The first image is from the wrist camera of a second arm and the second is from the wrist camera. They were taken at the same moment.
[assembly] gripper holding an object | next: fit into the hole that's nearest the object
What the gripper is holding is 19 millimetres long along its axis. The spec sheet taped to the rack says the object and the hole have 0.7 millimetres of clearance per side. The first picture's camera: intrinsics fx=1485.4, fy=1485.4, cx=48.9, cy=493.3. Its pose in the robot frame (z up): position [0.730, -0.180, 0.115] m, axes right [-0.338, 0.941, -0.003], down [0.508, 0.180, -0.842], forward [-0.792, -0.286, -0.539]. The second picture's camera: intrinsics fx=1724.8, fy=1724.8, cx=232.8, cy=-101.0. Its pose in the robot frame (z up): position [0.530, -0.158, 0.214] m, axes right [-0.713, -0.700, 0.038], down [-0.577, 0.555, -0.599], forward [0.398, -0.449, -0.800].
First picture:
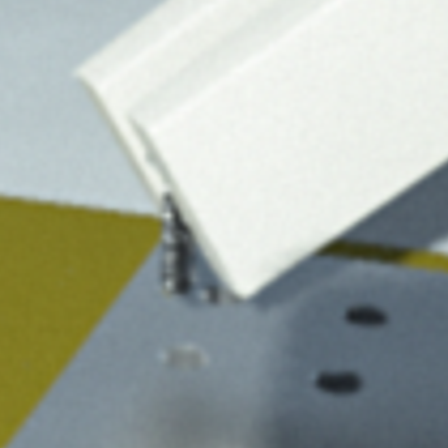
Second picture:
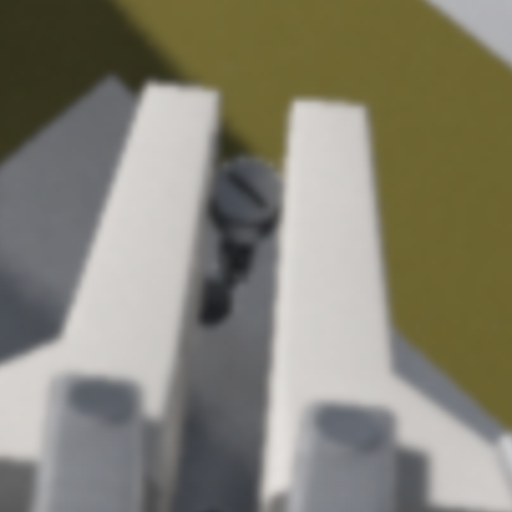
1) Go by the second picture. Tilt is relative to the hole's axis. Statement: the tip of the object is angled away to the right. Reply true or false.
false
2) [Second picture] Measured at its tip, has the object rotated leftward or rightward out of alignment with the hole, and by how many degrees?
Leftward, 3°
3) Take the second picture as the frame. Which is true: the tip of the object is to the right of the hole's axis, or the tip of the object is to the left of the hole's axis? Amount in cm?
right, 0.21 cm
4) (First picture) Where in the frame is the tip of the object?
[177, 291]
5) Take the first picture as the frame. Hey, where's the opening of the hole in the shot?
[184, 357]
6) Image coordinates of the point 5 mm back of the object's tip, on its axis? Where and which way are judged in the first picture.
[178, 249]
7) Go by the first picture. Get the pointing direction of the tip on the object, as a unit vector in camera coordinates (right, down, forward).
[0.02, 0.86, 0.50]
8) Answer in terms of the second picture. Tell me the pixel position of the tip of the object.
[232, 272]
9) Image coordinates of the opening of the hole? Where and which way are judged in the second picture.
[210, 302]
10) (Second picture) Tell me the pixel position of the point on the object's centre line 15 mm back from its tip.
[244, 208]
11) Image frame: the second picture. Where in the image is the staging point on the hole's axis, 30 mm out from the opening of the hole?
[219, 172]
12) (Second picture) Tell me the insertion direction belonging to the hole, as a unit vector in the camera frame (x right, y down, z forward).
[-0.04, 0.60, 0.80]
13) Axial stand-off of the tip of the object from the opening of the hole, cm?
0.74 cm
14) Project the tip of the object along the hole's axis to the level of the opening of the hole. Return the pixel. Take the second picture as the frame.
[229, 301]
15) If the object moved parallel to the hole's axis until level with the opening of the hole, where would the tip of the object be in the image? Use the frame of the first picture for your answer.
[174, 349]
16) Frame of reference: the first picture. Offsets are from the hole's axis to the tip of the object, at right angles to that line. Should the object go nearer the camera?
Yes
